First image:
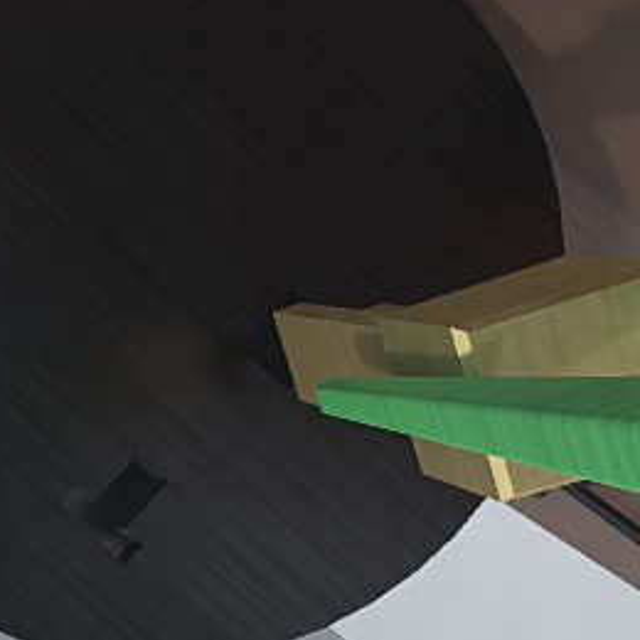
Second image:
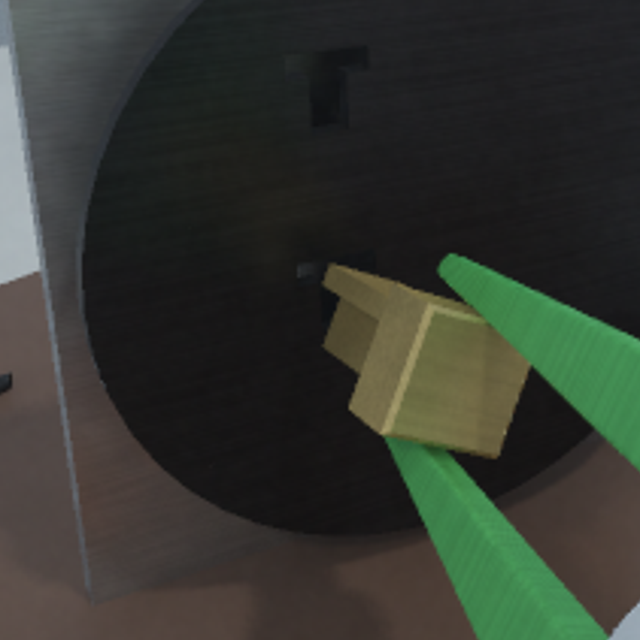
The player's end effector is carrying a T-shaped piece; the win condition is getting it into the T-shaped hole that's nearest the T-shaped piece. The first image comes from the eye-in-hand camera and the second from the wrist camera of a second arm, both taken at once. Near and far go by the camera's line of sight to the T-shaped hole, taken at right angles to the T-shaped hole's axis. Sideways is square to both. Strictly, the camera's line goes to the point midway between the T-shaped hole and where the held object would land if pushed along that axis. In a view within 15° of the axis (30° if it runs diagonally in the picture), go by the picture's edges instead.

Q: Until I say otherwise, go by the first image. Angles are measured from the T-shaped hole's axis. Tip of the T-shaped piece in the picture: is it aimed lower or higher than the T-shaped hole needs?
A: higher
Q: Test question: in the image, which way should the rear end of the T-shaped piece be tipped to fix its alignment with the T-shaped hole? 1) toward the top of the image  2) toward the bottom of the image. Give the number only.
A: 1
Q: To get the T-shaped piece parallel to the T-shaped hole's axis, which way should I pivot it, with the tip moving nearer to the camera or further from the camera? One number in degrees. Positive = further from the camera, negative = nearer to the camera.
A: -7.3
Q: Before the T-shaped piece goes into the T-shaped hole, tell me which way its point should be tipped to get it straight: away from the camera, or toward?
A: Toward
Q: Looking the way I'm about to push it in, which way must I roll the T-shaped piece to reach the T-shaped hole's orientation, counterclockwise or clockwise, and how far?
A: Counterclockwise, 27.4°.
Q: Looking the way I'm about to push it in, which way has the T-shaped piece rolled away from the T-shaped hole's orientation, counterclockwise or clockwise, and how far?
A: Clockwise, 27.4°.
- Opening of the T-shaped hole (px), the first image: (285, 327)
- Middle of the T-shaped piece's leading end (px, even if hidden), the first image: (333, 339)
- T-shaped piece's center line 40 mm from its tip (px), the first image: (500, 369)
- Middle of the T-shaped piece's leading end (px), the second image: (351, 311)
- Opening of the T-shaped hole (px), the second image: (338, 293)
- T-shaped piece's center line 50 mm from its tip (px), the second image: (455, 377)
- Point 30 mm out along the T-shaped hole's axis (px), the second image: (395, 352)
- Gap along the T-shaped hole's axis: 12.7 mm
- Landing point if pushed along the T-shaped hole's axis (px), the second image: (328, 287)
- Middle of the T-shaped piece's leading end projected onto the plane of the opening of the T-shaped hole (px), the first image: (286, 341)
